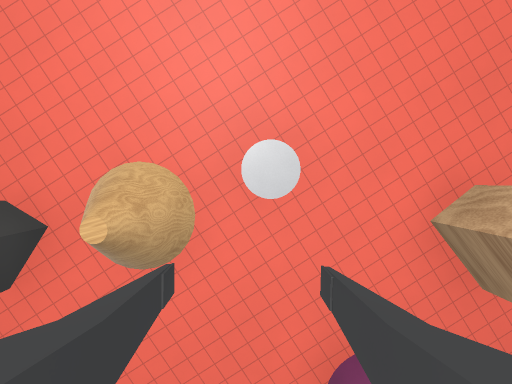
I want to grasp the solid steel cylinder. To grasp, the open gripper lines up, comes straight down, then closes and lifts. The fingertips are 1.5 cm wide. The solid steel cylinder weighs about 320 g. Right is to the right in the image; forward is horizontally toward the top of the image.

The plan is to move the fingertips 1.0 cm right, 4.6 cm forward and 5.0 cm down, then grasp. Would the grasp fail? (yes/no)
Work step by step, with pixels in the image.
Open fingertips: (210, 184) and (315, 187)
Their height above the table: 2.2 cm
Way in: clear.
The fingers overlap it by 1.5 cm from their tips.
Width at the pads: 3.6 cm
Once gripped, the pads press on it about 10° from head-on.
Weight: about 320 g
Center of mass: (268, 170), 1.1 cm horizontally from the middle of where it's gripped
The pads can hold that.
Answer: no

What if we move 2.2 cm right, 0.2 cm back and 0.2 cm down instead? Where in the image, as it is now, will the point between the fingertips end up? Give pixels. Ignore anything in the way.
(291, 281)

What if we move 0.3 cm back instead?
(248, 284)
